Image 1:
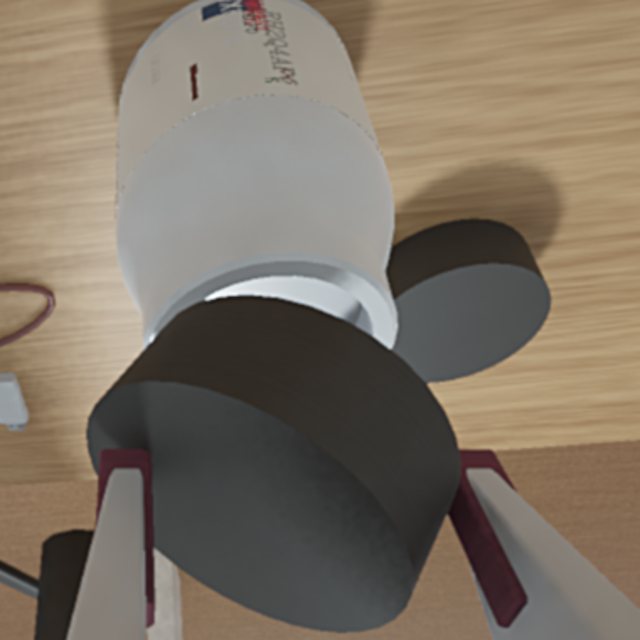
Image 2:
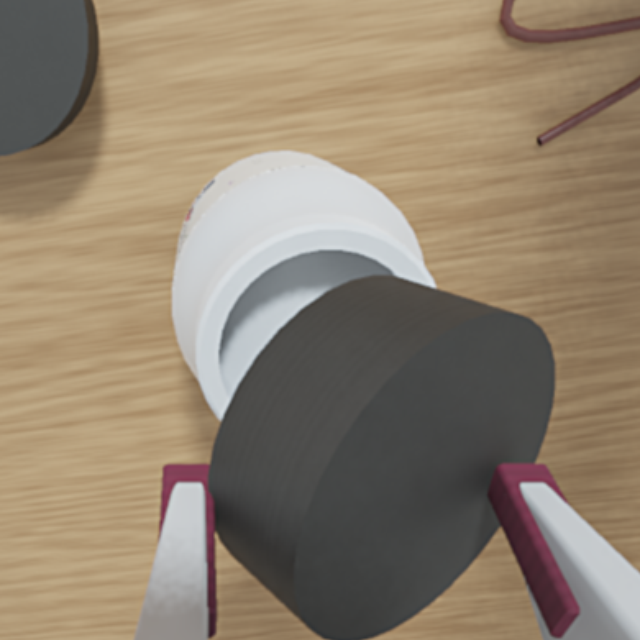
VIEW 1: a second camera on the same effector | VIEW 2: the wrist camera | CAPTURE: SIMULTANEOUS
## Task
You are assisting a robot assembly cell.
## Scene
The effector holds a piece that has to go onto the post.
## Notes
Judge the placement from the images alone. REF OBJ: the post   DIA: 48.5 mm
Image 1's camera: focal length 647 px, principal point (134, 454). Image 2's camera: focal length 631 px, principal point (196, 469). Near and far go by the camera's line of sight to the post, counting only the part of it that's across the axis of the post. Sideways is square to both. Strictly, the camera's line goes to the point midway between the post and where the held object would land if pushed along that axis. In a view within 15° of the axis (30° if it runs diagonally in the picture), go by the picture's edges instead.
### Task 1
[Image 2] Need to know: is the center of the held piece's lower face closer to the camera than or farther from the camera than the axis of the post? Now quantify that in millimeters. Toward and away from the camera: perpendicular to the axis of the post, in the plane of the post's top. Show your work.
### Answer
Image 2: leading end at (338, 436), post at (320, 354)
Image 1: leading end at (287, 431), post at (266, 354)
Let g be the gap along the axis, d the offset away from image 2's camera, and s the offset to the right in image 2
s ≈ -2.8 mm
In image 2 it looks 13.9 mm out along the axis: 0.39 g + 0.92 d + 0.03 s = 13.9
In image 1 it looks 13.2 mm out along the axis: 0.76 g - 0.63 d + 0.14 s = 13.2
Solving: g = 22.6 mm, d = 5.6 mm
Answer: 5.6 mm farther

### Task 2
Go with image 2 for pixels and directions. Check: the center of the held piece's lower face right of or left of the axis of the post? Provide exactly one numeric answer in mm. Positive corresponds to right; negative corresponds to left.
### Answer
-2.8

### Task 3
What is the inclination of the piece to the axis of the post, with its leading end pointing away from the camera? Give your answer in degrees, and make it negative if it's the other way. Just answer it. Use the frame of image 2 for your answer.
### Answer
-19
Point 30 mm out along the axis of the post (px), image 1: (286, 489)
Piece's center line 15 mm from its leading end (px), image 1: (246, 495)
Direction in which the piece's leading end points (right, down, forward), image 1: [0.55, -0.69, 0.48]
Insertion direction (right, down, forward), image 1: [0.00, -0.84, 0.54]
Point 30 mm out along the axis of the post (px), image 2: (352, 423)
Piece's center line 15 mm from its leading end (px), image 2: (408, 478)
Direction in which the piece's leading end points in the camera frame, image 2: [-0.55, -0.46, 0.70]
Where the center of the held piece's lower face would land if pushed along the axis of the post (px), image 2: (317, 384)
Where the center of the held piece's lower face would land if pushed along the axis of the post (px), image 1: (272, 332)

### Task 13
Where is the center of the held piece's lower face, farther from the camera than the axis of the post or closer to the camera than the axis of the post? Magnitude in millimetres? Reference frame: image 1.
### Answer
6.1 mm closer

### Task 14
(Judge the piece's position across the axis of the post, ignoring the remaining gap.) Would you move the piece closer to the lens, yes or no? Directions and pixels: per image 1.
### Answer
No
